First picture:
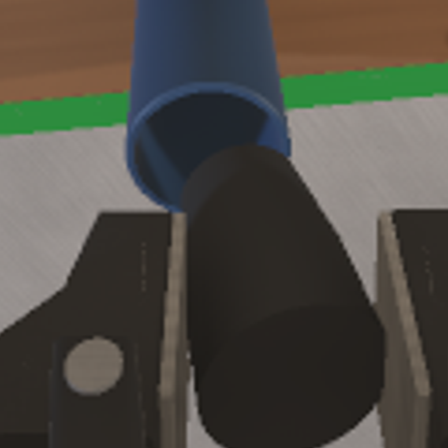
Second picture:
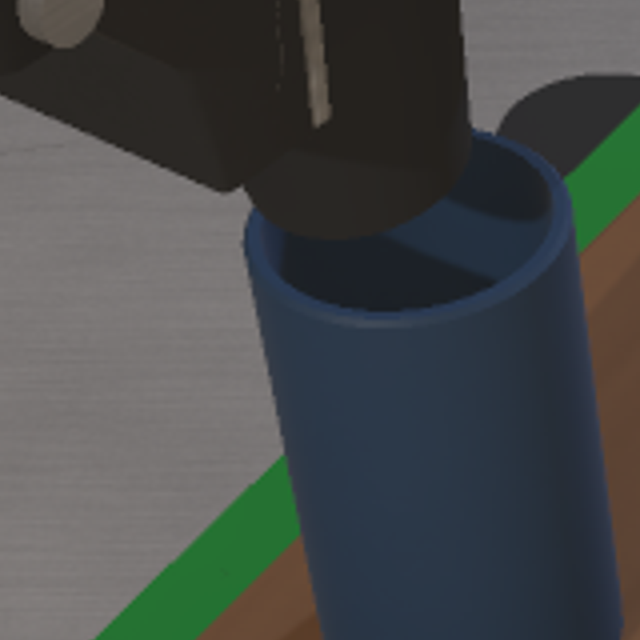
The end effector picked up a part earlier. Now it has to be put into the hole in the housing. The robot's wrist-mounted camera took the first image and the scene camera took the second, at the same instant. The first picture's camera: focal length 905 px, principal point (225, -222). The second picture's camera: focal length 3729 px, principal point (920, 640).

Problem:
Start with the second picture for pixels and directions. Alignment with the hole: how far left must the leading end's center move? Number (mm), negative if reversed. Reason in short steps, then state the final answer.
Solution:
Leading end at (358, 156), hole at (407, 219)
Gap along the axis ≈ 7.4 mm
Pushed straight in, it lands at (374, 249)
Its miss has a component of 37.4 px left
Scale that way ≈ 15.6 px/mm
Offset = 37.4 / 15.6 = 2.4 mm
=> -2.4
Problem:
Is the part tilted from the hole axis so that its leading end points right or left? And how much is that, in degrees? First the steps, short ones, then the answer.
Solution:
Leading end at (358, 156)
10 mm back along its center line: (318, 38)
If it were straight, that would be at (335, 23)
The difference has a component of 19.0 px left
At about 16.55 px/mm, that's 19.0 / 16.55 = 1.1 mm
Its back end leans asin(1.1 / 10) = 6° that way, so its leading end points right
=> Right, 6 deg
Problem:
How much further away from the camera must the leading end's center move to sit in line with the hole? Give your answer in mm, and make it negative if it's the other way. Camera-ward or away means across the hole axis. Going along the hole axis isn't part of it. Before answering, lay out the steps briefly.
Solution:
The second picture: leading end at (358, 156), hole at (407, 219)
The first picture: leading end at (240, 194), hole at (208, 153)
Let g be the gap along the axis, d the offset away from the second picture's camera, and s the offset to the right in the second picture
s ≈ -2.4 mm
In the second picture it looks 4.3 mm out along the axis: 0.8 g + 0.6 d = 4.3
In the first picture it looks 3.6 mm across the axis (right is positive): -0.72 d - 0.69 s = 3.6
Solving: g = 7.4 mm, d = -2.7 mm
=> 2.7
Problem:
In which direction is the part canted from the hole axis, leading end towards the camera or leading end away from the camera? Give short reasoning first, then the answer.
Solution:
If it were straight, the part would be seen about 54° from end-on
It's seen about 48° from end-on
Its back end leans 54 - 48 = 6° towards the camera, so its leading end points away from the camera
=> Away
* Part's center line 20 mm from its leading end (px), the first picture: (284, 341)
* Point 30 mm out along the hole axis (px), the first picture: (218, 372)
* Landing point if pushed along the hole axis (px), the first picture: (236, 151)
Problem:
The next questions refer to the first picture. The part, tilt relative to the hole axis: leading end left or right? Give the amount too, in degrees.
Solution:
Left, 9 deg
